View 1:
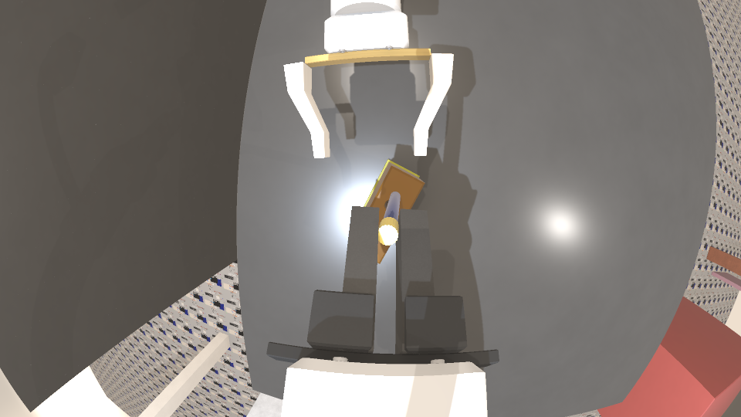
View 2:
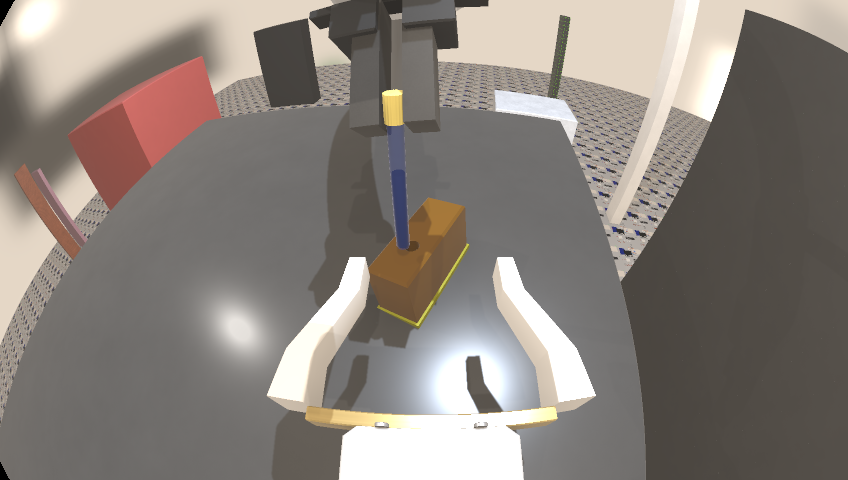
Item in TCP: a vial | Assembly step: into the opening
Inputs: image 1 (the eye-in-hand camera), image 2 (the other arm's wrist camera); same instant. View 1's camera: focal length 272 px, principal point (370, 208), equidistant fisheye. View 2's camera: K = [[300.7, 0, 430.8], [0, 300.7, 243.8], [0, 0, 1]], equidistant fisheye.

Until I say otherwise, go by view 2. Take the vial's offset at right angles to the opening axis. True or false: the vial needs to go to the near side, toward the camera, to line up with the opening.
False

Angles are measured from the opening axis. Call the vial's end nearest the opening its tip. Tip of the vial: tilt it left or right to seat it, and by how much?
Right by 6.3°

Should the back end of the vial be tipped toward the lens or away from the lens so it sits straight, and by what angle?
Away from the lens, 1.6°

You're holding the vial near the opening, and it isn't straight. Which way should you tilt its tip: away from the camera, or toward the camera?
toward

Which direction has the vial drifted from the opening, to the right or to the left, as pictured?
It has drifted to the left.

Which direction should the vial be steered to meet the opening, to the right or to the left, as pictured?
It should be steered to the right.

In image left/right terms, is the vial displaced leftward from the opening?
Yes
